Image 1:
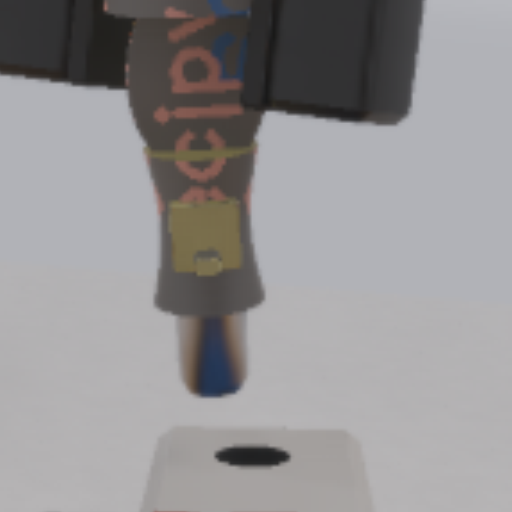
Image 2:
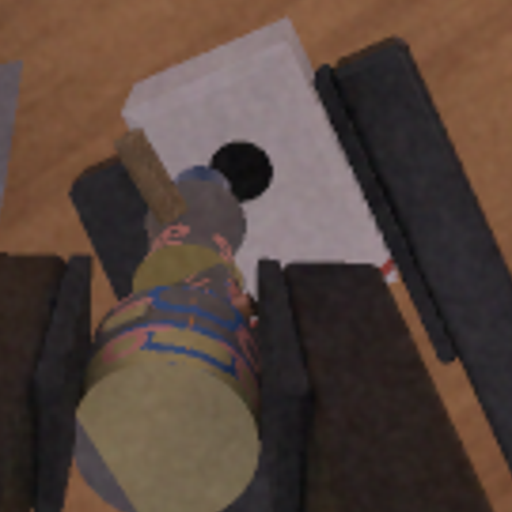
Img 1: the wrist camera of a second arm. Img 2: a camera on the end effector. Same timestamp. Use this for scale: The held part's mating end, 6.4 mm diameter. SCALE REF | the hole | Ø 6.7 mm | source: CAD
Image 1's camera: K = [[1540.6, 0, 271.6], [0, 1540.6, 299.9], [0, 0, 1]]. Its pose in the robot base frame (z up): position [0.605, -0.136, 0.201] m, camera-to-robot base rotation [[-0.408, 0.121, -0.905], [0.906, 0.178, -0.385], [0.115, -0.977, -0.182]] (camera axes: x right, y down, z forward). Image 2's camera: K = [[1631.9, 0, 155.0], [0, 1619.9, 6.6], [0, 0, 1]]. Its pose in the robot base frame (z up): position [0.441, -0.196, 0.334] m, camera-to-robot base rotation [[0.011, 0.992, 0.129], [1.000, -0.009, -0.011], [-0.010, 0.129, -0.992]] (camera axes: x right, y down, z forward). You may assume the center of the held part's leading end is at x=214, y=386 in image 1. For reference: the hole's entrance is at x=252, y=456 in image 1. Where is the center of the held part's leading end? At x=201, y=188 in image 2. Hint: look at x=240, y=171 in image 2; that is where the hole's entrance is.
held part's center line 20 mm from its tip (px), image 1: x=202, y=172
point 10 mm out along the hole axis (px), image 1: x=255, y=348
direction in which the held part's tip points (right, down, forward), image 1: [0.04, 0.94, 0.33]
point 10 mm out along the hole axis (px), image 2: x=236, y=198
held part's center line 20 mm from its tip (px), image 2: x=188, y=280
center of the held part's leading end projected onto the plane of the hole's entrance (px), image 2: x=204, y=172
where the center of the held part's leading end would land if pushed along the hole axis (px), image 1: x=213, y=450
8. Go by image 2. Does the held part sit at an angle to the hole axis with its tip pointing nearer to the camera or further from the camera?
nearer
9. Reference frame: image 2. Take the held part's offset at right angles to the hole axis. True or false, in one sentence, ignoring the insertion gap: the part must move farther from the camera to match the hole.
False, it must not move farther from the camera.
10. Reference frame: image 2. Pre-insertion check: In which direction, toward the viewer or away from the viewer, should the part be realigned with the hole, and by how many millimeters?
Toward the viewer, 1 mm
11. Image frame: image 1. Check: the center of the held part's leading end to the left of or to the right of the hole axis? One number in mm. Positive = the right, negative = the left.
-4
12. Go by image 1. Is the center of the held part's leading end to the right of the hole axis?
no
